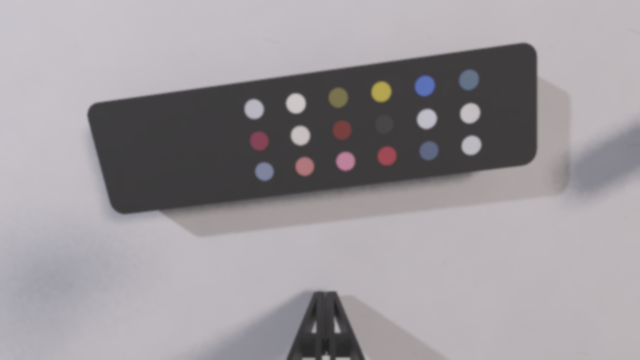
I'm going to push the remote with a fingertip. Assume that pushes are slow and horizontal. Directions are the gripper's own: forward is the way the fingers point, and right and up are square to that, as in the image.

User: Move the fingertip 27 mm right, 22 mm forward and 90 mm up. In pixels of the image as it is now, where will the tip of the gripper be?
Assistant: (384, 96)

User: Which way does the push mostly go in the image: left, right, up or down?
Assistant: up

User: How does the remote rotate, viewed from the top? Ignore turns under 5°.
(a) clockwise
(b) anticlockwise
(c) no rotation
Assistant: b
